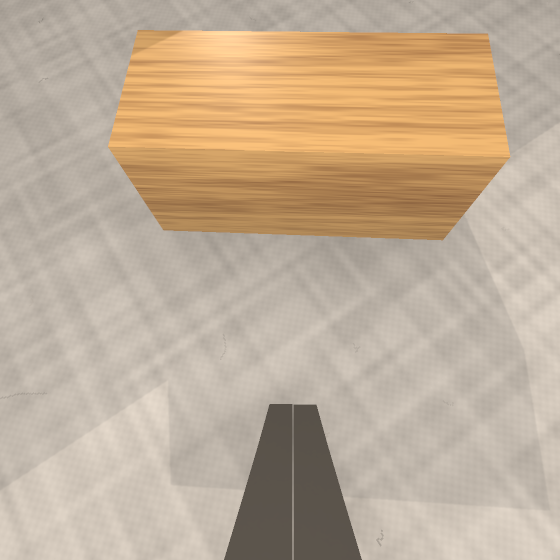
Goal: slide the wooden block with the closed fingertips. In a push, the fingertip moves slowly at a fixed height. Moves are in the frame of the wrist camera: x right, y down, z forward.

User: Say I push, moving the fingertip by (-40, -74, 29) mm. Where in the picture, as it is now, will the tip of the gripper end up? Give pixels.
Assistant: (168, 163)

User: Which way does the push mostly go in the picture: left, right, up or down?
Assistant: up

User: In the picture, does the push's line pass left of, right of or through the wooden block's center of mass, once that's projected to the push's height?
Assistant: Left of it

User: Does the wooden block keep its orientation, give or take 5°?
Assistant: No
